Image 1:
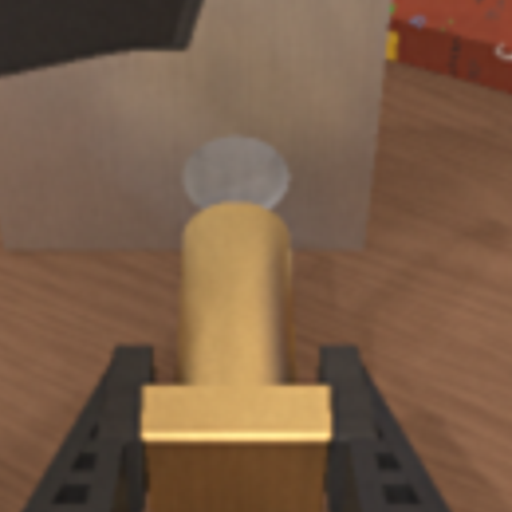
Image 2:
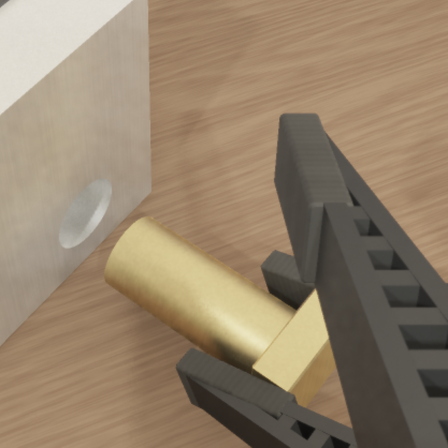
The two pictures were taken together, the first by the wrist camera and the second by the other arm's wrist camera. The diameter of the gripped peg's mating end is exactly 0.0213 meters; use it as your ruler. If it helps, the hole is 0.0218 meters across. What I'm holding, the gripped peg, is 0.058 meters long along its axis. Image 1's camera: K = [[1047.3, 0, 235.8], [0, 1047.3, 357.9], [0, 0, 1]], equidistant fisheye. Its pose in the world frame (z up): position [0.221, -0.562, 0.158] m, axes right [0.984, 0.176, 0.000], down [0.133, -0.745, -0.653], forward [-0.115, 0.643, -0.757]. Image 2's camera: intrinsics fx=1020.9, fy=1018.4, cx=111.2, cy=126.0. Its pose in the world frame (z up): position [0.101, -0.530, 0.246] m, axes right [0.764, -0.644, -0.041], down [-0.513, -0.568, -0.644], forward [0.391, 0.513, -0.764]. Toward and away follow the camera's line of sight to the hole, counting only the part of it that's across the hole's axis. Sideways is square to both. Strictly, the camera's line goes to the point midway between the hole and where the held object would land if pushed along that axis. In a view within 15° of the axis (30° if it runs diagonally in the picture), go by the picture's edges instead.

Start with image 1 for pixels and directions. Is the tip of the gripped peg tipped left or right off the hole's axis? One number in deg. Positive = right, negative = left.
0
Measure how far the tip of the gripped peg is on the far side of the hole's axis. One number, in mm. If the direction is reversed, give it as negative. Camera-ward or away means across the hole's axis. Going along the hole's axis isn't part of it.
4.1
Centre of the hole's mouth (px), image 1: (235,178)
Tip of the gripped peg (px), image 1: (236,242)
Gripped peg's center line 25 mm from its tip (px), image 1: (236,336)
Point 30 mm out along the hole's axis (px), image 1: (235,281)
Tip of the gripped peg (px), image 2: (129,250)
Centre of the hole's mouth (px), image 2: (86,213)
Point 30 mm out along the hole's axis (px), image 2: (174,272)
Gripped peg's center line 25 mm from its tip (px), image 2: (205,301)
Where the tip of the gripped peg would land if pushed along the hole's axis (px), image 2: (87,222)
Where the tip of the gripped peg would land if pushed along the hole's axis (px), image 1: (236,193)
